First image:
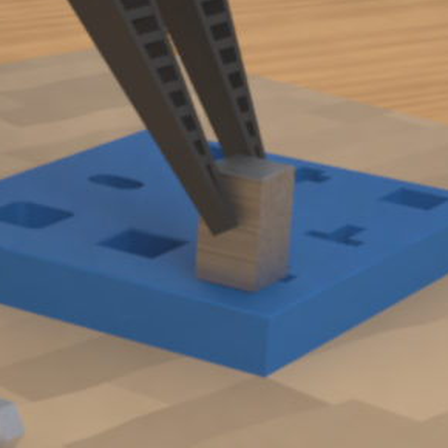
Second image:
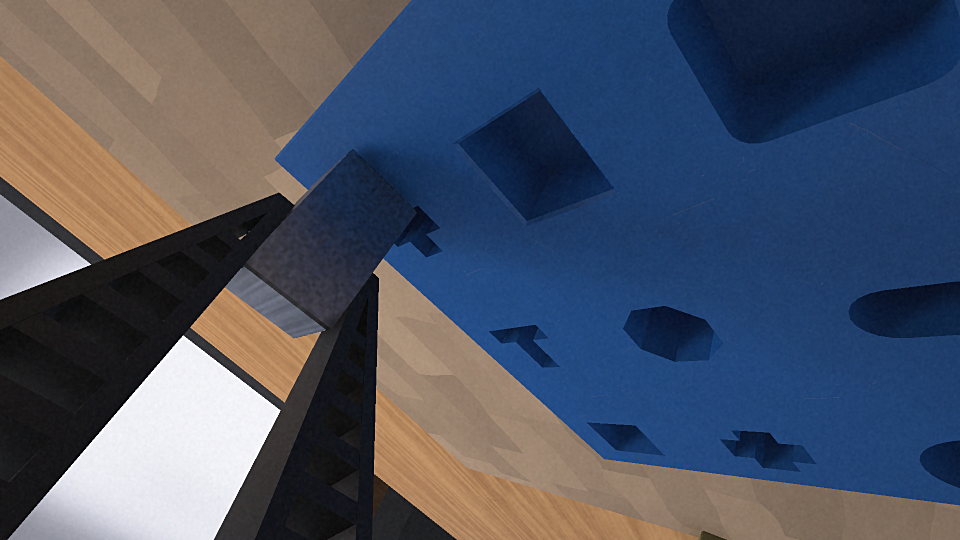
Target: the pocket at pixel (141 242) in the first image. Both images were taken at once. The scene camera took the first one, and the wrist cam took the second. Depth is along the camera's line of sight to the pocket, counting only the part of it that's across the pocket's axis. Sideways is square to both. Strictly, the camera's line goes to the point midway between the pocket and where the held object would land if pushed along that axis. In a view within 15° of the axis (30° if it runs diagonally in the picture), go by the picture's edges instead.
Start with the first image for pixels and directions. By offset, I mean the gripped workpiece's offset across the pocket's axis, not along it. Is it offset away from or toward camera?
Toward
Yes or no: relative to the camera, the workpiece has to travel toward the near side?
No
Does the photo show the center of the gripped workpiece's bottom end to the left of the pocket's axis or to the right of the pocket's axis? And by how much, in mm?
Right, 27.3 mm
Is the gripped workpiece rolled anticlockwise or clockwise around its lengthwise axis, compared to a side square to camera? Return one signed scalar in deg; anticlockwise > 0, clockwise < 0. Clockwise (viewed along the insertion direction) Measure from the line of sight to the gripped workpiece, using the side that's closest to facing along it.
-28
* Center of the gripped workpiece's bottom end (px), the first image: [240, 278]
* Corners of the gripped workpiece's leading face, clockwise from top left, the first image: [197, 279], [229, 264], [283, 277], [252, 293]
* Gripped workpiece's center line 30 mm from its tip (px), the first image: [248, 168]
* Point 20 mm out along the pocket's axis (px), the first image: [144, 173]
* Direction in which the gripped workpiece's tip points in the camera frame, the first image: [-0.03, 0.95, 0.31]
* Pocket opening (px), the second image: [531, 167]
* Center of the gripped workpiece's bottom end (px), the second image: [367, 194]
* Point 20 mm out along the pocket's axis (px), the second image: [480, 255]
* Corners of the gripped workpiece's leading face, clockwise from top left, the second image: [322, 179], [354, 150], [415, 209], [377, 230]
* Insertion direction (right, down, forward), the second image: [0.41, -0.72, 0.56]
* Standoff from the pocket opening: 1.1 mm
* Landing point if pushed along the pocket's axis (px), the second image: [369, 190]
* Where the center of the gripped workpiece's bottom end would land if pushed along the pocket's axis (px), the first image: [240, 282]
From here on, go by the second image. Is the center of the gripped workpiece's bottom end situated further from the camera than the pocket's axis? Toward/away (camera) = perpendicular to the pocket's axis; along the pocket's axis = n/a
Yes
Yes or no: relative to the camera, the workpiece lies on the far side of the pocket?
Yes
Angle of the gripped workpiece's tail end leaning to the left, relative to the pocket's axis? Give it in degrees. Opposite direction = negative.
0
